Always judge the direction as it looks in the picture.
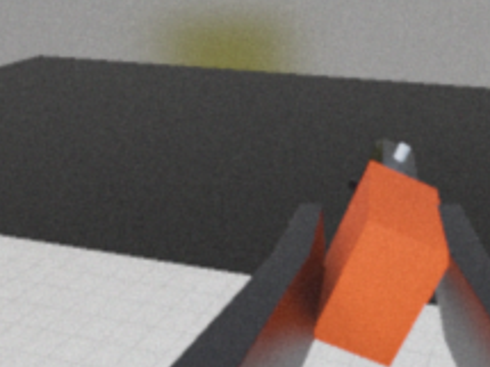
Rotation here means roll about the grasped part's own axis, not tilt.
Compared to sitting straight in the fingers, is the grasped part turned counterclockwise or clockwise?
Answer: Clockwise

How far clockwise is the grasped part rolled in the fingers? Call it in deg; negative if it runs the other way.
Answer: 25
